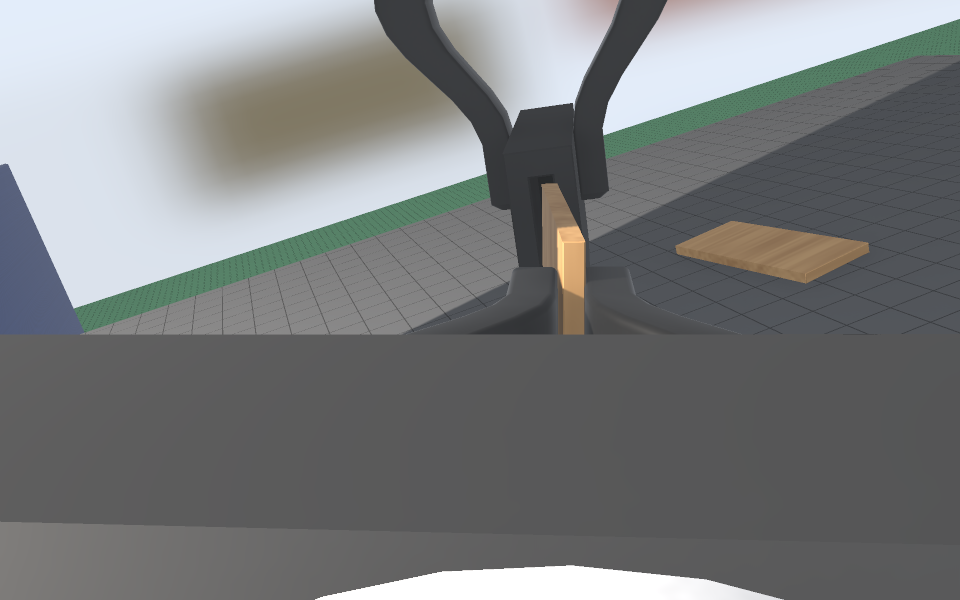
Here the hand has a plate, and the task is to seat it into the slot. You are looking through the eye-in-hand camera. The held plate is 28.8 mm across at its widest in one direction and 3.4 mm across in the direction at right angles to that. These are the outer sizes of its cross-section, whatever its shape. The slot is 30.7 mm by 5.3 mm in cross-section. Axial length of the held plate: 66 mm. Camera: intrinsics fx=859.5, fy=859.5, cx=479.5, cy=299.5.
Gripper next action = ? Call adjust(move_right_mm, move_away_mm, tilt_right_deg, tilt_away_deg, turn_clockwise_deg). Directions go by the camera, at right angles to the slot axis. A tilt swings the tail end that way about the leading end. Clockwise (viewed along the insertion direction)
adjust(-0.3, 0.4, -4, 6, -7)
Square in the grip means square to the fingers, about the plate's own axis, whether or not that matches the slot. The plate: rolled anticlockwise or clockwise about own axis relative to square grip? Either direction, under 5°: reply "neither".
neither
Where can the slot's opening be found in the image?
x=549, y=241
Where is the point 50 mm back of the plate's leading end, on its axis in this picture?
x=566, y=305
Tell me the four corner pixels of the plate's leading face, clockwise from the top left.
x=541, y=183, x=557, y=183, x=558, y=306, x=543, y=307
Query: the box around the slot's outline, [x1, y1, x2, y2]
[529, 175, 568, 302]
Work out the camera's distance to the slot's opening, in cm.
20.3 cm
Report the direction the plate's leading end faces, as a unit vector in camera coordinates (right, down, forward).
[0.02, -0.26, 0.96]
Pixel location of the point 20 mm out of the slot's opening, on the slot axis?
x=546, y=268
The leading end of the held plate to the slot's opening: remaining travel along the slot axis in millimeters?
5.5 mm
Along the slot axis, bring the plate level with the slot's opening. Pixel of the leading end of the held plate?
x=550, y=239
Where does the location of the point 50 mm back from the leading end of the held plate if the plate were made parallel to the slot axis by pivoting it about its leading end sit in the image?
x=541, y=331
